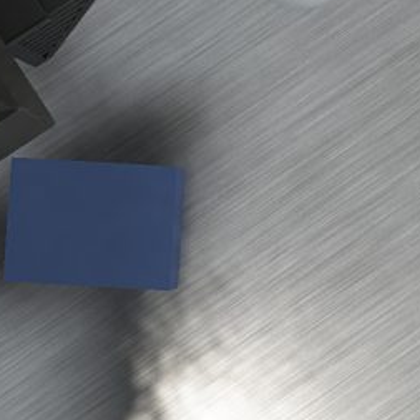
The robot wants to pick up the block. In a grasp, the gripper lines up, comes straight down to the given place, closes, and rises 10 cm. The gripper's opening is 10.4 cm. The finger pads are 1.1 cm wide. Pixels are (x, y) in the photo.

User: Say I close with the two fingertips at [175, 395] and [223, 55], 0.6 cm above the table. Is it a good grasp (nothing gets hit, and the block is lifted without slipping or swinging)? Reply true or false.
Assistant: false
